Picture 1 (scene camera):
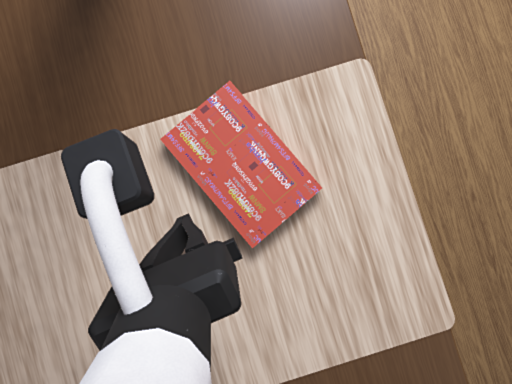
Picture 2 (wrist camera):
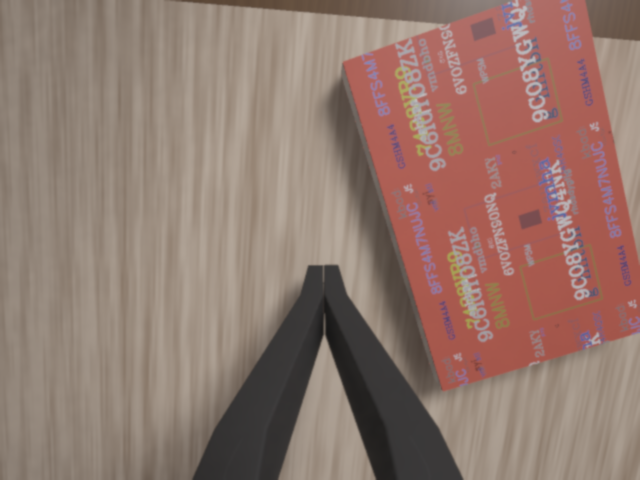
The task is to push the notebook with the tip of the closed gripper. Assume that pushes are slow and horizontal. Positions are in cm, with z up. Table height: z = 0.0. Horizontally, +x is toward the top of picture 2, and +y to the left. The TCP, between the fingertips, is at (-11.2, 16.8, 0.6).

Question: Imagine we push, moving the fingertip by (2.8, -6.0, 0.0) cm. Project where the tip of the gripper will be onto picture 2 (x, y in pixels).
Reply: (471, 217)

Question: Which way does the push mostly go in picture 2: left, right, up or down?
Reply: right

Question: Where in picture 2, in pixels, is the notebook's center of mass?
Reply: (497, 201)

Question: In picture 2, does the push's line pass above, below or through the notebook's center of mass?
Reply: Through it

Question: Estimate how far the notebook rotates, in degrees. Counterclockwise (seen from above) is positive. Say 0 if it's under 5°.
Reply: 0
